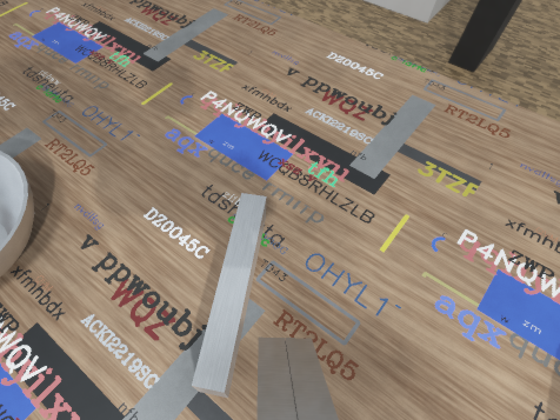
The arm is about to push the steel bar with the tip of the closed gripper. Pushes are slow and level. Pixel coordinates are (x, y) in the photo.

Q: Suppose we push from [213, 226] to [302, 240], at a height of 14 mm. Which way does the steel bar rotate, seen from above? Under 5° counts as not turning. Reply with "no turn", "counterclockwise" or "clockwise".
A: clockwise
